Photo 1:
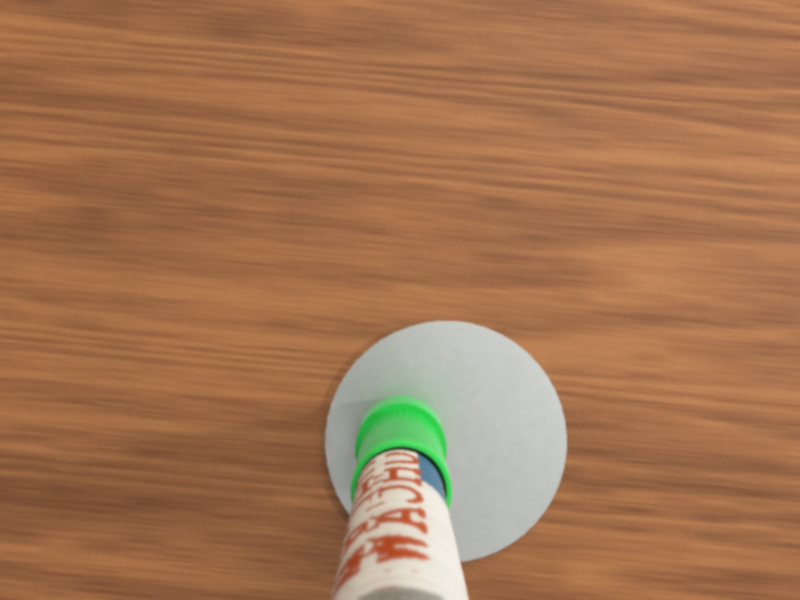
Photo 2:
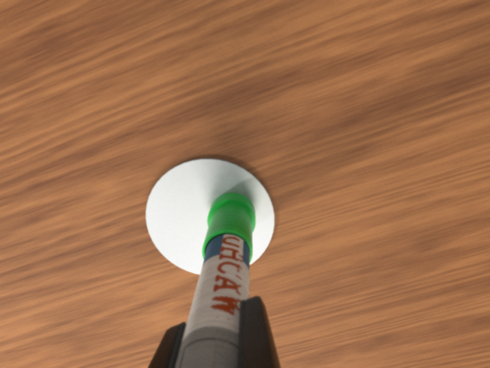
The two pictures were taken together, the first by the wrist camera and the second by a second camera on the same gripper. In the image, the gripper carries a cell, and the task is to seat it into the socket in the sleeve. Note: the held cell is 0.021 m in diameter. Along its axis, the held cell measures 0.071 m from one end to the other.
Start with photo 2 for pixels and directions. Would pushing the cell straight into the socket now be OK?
Yes. It's lined up and straight, so slide it straight in.

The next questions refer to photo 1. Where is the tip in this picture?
(399, 492)

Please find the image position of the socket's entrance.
(401, 492)

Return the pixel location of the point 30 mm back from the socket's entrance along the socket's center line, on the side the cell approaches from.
(401, 559)

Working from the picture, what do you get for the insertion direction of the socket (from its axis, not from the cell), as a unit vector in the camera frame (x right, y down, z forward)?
[0.00, 0.00, 1.00]

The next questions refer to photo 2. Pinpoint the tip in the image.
(228, 253)

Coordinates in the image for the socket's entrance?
(227, 253)

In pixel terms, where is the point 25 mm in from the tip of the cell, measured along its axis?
(223, 287)

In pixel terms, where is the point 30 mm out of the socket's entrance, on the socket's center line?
(221, 296)

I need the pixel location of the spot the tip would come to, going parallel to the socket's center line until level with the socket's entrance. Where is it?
(228, 253)

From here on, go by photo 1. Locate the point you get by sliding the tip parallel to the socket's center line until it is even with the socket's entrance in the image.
(399, 492)
